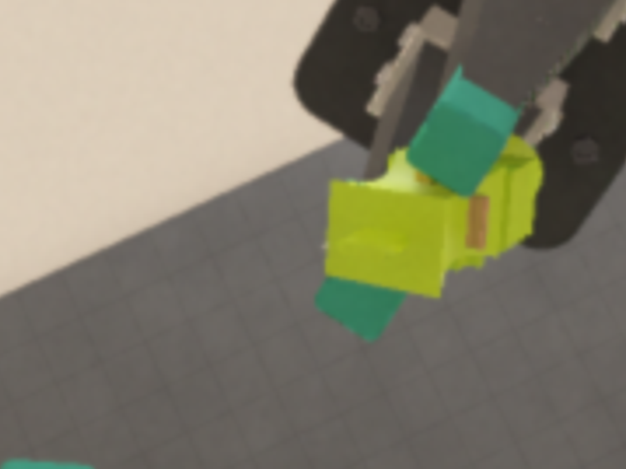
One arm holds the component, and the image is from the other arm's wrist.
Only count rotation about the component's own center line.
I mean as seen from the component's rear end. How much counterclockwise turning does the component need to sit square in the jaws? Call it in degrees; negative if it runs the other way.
28
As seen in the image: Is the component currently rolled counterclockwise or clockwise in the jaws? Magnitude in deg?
counterclockwise, 28°
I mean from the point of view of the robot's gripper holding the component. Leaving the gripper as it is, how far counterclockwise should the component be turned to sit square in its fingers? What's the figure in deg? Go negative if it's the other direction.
28
